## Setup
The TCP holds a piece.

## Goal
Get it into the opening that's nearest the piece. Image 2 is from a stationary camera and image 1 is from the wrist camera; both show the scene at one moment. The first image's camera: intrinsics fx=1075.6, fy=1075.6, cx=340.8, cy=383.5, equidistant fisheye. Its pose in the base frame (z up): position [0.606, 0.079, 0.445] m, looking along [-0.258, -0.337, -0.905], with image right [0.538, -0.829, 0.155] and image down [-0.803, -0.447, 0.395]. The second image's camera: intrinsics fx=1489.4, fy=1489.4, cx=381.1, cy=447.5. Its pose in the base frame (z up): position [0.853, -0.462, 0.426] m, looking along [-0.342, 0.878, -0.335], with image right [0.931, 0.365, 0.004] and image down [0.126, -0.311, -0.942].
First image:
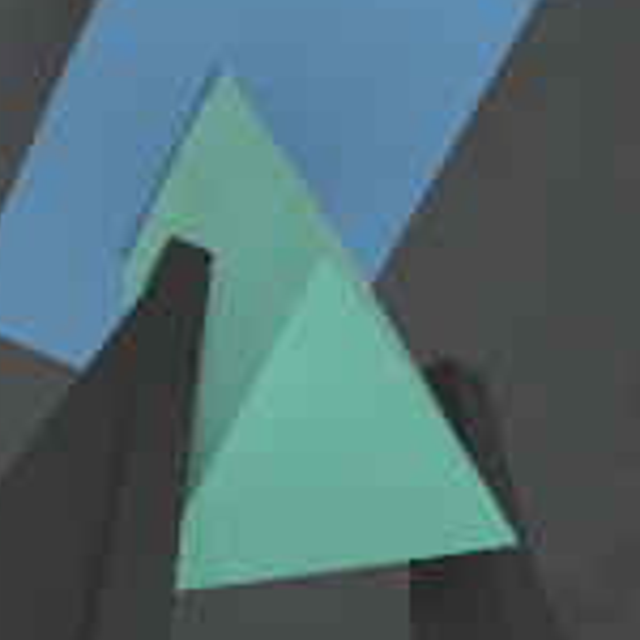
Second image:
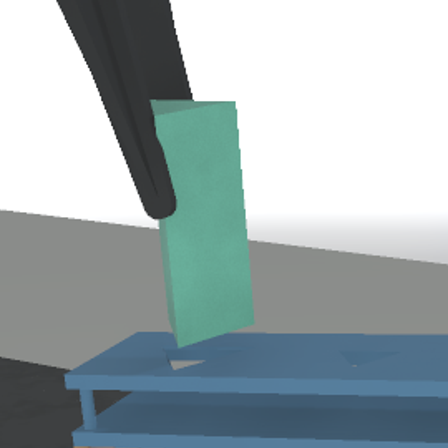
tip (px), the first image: (230, 194)
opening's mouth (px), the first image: (225, 193)
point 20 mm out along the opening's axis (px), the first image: (227, 230)
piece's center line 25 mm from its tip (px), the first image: (248, 244)
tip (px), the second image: (200, 330)
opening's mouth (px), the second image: (196, 354)
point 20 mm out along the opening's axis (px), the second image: (191, 305)
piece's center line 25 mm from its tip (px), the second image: (194, 269)
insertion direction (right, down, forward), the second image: [0.06, 0.95, 0.32]
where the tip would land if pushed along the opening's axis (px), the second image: (203, 354)
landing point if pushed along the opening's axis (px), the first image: (229, 178)
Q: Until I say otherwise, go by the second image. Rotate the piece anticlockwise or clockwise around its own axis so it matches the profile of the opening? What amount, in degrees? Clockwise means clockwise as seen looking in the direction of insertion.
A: 0°
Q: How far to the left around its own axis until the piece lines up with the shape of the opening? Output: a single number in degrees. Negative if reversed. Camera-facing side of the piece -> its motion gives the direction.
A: 0
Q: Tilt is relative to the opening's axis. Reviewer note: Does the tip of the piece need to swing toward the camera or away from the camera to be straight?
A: The tip needs to swing 4° toward the camera.
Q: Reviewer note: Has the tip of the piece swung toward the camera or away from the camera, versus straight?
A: The tip has swung 4° away from the camera.
